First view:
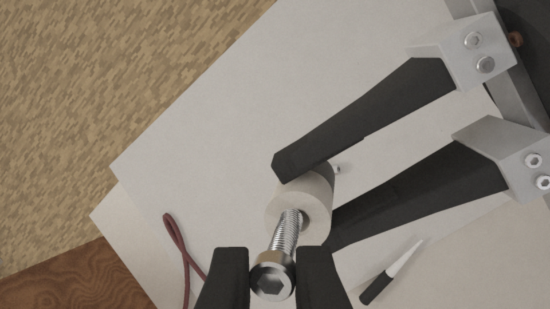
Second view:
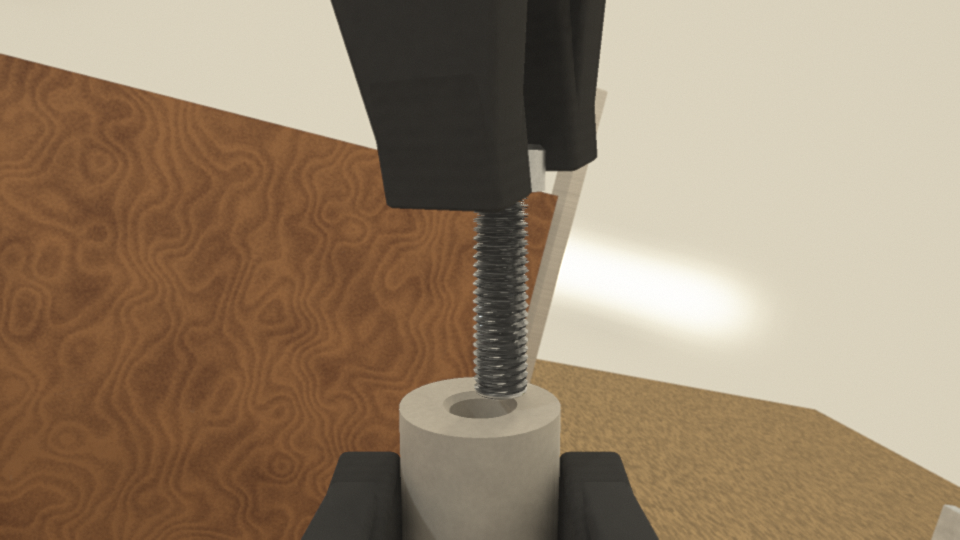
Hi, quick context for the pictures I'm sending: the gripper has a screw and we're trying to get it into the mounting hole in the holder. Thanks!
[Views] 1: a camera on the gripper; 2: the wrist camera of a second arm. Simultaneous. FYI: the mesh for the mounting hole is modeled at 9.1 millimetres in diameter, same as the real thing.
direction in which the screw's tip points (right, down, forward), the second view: [0.01, 0.99, 0.16]
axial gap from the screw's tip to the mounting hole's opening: 2.1 mm
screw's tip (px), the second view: (500, 390)
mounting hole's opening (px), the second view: (479, 403)
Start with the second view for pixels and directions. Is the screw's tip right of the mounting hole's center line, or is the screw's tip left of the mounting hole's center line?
right
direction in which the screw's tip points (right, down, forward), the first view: [0.20, -0.33, 0.92]
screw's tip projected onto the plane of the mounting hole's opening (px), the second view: (500, 404)
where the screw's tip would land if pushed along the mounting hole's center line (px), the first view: (292, 215)
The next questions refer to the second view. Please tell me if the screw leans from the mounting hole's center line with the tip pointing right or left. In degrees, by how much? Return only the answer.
0.3° right
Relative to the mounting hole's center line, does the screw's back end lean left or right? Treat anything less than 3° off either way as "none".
none
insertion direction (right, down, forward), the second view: [0.00, 0.98, 0.17]
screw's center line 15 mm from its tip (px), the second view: (500, 289)
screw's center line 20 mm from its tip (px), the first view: (281, 250)
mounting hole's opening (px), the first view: (296, 222)
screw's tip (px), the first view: (291, 217)
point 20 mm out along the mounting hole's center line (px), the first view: (288, 254)
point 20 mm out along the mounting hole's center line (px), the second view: (479, 269)
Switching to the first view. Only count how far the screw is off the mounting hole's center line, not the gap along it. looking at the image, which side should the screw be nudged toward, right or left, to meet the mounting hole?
right
